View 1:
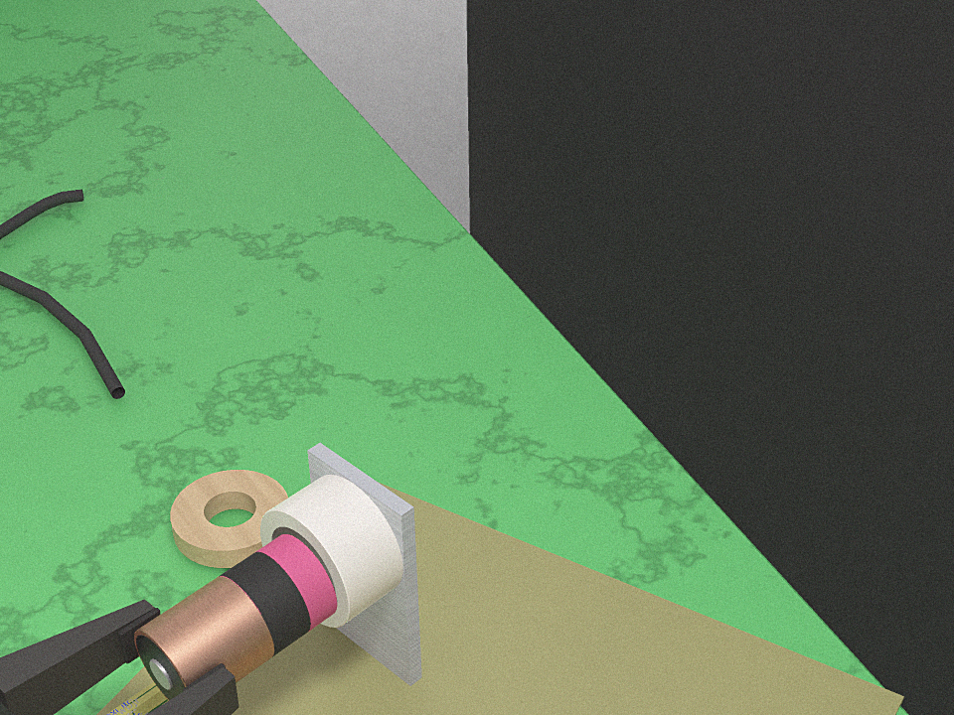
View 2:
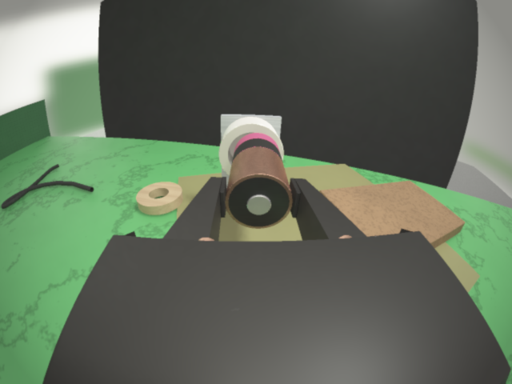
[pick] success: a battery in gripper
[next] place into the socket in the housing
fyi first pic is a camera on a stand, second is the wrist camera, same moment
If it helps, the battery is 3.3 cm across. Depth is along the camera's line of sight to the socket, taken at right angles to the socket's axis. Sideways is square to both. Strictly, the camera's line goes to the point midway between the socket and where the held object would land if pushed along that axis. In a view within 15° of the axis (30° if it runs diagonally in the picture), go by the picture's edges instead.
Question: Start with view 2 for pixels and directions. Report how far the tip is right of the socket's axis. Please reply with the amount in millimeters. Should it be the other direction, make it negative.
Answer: 4.0

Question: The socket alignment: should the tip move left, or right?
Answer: left

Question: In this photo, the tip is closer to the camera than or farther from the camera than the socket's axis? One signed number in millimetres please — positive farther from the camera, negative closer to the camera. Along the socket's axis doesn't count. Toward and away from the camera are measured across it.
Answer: -0.5

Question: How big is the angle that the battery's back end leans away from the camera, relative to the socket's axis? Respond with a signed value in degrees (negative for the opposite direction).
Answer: 3

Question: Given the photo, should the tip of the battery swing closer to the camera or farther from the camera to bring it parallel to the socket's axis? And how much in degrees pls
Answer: farther, 3 deg

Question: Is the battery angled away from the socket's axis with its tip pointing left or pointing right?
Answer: right
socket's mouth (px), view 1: [303, 569]
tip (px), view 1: [307, 574]
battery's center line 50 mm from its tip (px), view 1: [190, 654]
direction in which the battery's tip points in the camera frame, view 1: [0.73, -0.46, 0.51]
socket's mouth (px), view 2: [251, 155]
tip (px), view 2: [256, 154]
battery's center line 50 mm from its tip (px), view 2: [258, 191]
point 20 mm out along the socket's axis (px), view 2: [252, 165]
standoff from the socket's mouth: 1.1 mm
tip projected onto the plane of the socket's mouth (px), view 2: [256, 153]
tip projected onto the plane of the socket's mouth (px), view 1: [310, 572]

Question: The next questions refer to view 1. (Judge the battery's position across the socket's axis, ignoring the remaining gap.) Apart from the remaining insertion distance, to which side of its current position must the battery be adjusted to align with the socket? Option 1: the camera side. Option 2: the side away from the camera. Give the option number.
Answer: 2

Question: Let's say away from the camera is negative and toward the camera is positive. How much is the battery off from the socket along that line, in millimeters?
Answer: +3.4 mm

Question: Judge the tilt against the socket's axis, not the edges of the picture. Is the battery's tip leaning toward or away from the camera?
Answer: It's leaning toward the camera.

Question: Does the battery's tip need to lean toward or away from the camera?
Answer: It needs to lean away from the camera.
